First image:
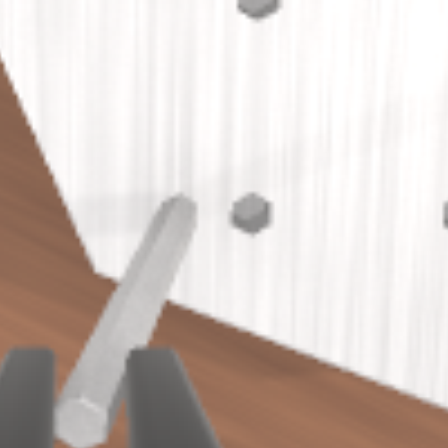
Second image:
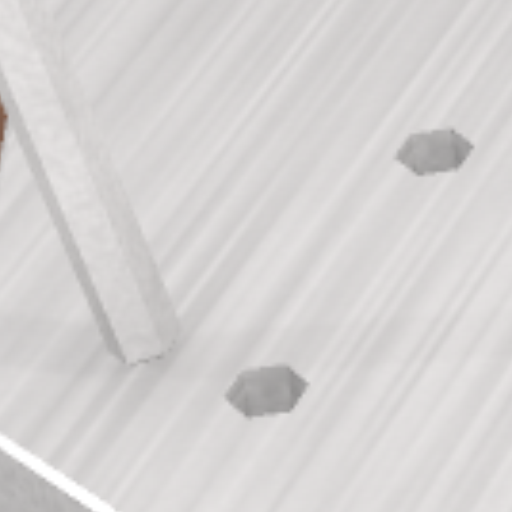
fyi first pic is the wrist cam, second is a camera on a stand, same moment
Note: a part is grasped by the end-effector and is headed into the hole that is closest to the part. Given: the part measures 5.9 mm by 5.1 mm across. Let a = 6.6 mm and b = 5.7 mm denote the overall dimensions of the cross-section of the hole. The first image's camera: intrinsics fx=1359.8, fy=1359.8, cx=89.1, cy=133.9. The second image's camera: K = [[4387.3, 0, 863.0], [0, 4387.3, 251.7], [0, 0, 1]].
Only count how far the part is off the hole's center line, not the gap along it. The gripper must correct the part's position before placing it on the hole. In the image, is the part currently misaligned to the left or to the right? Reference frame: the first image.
To the left
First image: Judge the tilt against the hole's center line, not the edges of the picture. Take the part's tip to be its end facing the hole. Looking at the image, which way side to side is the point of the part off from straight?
Right
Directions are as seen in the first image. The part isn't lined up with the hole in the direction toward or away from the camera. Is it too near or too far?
Too near
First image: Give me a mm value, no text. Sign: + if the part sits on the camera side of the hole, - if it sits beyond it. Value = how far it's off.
4
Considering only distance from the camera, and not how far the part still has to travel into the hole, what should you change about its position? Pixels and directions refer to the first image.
Move it farther from the camera
